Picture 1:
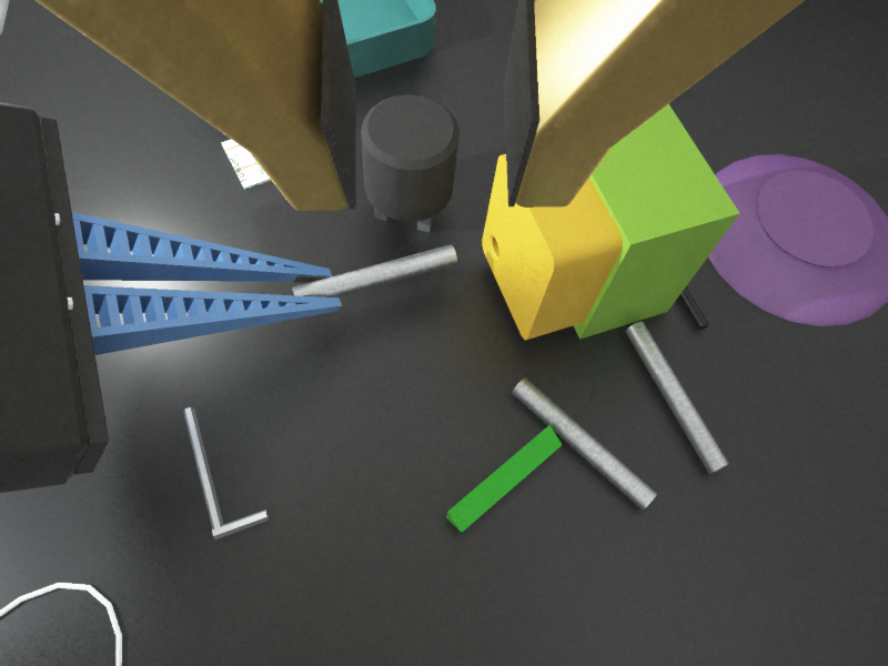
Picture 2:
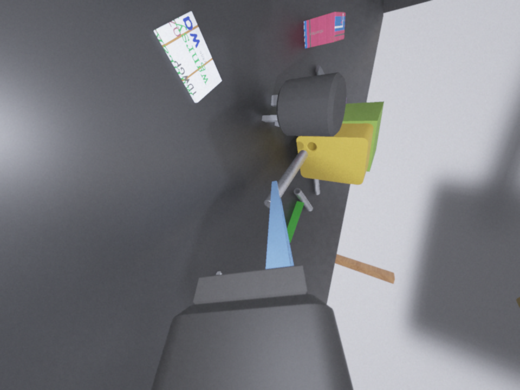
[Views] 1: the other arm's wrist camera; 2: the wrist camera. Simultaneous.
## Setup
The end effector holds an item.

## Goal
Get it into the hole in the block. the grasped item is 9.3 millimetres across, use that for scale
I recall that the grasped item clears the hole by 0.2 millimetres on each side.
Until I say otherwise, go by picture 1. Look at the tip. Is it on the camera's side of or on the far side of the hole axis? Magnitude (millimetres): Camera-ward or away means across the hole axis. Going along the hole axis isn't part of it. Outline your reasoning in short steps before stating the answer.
Picture 1: tip at x=453, y=254, hole at x=494, y=247
Picture 2: tip at x=303, y=154, hole at x=311, y=146
Let g be the gap along the axis, d the offset away from picture 1's camera, and s the offset downward in picture 1
s ≈ -1.8 mm
In picture 1 it looks 18.4 mm out along the axis: 0.95 g + 0.3 d = 18.4
In picture 2 it looks -2.7 mm across the axis (right is positive): -1.0 d + 0.06 s = -2.7
Solving: g = 18.5 mm, d = 2.6 mm
Answer: 2.6 mm to the far side
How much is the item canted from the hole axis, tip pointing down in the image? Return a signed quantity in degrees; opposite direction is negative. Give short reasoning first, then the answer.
Tip at x=453, y=254
50 mm back along its center line: x=345, y=284
If it were straight, that would be at x=345, y=284
The difference has a component of 0.0 px down in the image
At about 2.31 px/mm, that's 0.0 / 2.31 = 0.0 mm
Its rear end leans asin(0.0 / 50) = 0° that way
Answer: 0
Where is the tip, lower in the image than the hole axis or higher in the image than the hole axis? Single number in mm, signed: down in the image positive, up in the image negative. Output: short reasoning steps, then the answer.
Tip at x=453, y=254, hole at x=494, y=247
Gap along the axis ≈ 18.5 mm
Pushed straight in, it lands at x=491, y=244
Its miss has a component of 3.9 px up in the image
Scale that way ≈ 2.22 px/mm
Offset = 3.9 / 2.22 = 1.8 mm
Answer: -1.8
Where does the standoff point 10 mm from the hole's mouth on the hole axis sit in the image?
x=473, y=253
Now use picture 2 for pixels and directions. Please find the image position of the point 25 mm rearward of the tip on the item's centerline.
x=293, y=168
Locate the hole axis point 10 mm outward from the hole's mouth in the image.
x=308, y=152
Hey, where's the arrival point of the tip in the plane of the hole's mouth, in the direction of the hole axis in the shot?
x=310, y=144
